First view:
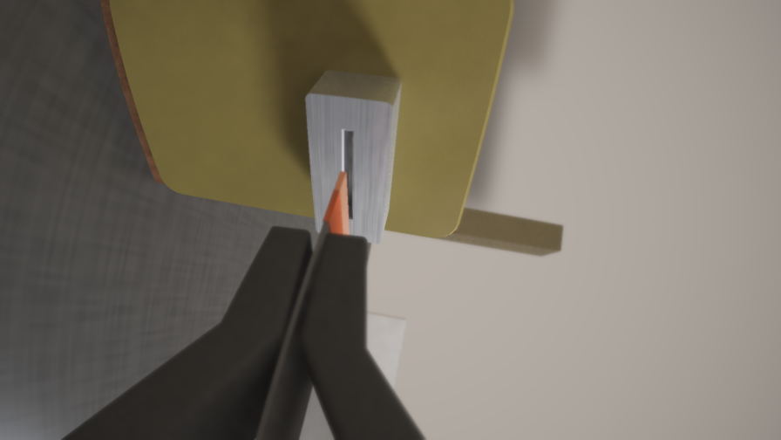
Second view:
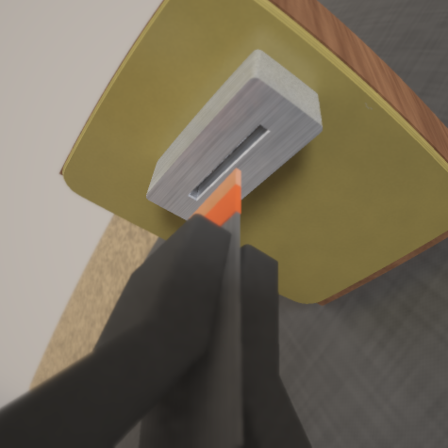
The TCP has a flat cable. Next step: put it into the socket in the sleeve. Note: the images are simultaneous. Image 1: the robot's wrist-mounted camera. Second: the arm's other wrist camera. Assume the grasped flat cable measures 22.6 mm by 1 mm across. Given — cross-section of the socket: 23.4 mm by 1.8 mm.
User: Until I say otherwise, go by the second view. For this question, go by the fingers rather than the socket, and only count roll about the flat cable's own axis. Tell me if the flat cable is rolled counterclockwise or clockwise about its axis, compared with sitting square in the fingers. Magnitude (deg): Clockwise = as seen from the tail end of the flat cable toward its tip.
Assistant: counterclockwise, 1 degree
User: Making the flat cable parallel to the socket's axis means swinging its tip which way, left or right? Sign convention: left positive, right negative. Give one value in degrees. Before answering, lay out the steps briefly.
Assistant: Tip at (198, 211)
30 mm back along its center line: (184, 373)
If it were straight, that would be at (171, 380)
The difference has a component of 12.7 px right
At about 7.82 px/mm, that's 12.7 / 7.82 = 1.6 mm
Its tail end leans asin(1.6 / 30) = 3° that way, so its tip points left
Answer: -3
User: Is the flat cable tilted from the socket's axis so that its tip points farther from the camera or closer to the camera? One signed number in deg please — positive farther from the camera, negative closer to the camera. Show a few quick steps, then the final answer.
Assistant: Tip at (198, 211)
30 mm back along its center line: (184, 373)
If it were straight, that would be at (171, 380)
The difference has a component of 7.4 px closer to the camera
At about 2.33 px/mm, that's 7.4 / 2.33 = 3.2 mm
Its tail end leans asin(3.2 / 30) = 6° that way, so its tip points farther from the camera
Answer: +6
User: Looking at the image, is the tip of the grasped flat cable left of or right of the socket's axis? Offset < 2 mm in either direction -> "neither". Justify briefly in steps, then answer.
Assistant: Tip at (198, 211), socket at (225, 165)
Gap along the axis ≈ 12.4 mm
Pushed straight in, it lands at (207, 164)
Its miss has a component of 17.2 px left
Scale that way ≈ 5.17 px/mm
Offset = 17.2 / 5.17 = 3.3 mm
Answer: left
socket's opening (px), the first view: (347, 178)
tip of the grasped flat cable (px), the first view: (345, 215)
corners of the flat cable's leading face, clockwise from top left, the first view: (340, 171), (346, 171), (350, 249), (345, 249)
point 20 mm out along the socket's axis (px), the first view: (320, 251)
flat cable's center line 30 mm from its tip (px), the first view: (298, 377)
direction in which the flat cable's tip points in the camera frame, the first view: [0.18, -0.78, 0.61]
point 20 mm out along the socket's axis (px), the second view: (213, 248)
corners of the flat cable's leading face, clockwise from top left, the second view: (236, 168), (240, 171), (168, 247), (164, 245)
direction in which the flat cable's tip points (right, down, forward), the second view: [-0.05, -0.67, 0.74]
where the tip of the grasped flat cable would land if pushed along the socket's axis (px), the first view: (360, 173)
